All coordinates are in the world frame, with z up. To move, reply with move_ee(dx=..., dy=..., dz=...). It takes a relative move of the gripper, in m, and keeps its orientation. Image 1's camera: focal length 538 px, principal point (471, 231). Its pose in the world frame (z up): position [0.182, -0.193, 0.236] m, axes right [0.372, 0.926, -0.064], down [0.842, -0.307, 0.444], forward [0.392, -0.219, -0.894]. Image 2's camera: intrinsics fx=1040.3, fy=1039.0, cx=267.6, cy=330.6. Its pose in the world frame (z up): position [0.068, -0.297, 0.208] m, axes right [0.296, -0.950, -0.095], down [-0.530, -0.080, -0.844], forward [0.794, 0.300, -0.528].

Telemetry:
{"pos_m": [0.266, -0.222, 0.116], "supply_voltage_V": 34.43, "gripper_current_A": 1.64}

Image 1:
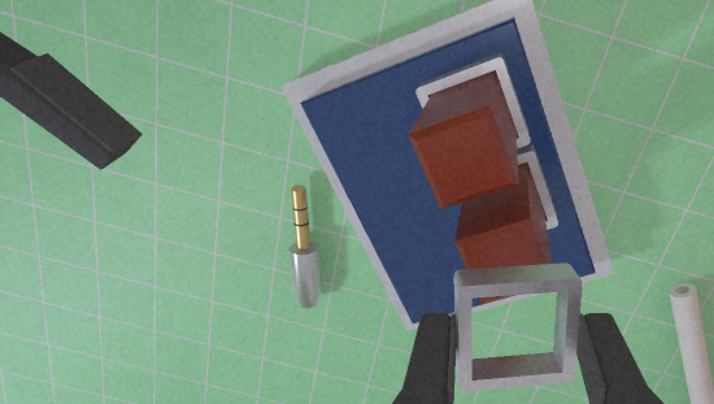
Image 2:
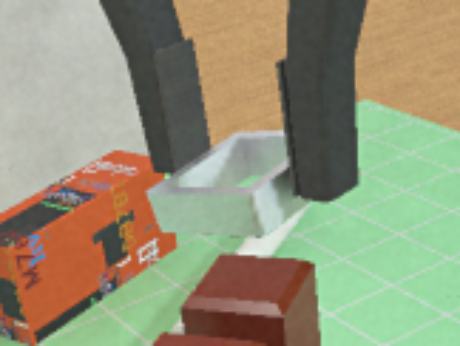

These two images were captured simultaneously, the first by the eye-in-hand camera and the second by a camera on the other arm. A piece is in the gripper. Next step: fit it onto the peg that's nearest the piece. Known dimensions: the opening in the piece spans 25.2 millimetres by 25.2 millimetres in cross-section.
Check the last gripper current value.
1.64 A
